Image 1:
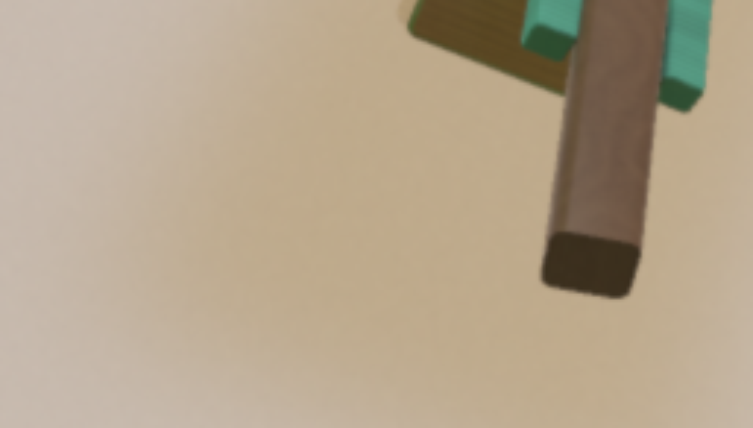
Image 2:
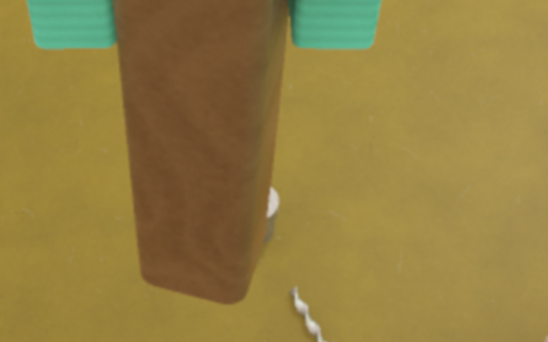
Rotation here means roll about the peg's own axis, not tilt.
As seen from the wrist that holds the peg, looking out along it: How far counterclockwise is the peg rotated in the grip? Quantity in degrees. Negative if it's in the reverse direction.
-16
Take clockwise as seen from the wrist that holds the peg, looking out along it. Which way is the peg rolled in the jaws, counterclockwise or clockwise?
Clockwise
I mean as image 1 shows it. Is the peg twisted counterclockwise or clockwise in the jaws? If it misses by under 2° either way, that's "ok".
Counterclockwise
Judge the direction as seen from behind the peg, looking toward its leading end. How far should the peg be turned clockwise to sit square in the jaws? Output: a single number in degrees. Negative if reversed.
-16
